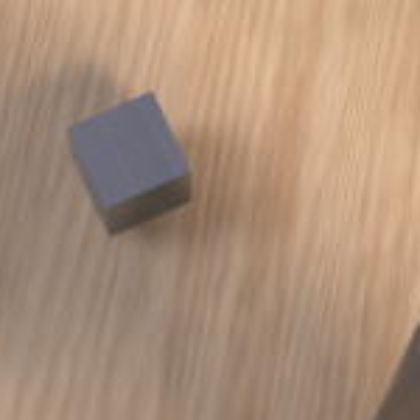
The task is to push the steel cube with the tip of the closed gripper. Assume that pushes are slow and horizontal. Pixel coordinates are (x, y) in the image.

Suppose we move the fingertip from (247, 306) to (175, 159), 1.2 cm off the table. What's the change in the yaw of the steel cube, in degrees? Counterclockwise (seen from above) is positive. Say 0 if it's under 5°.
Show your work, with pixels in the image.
In the image, it goes mostly up.
The center of mass is at (130, 165).
The push's line passes right of the center of mass.
Pushing up, right of the center of mass, turns it counterclockwise.
Answer: 45
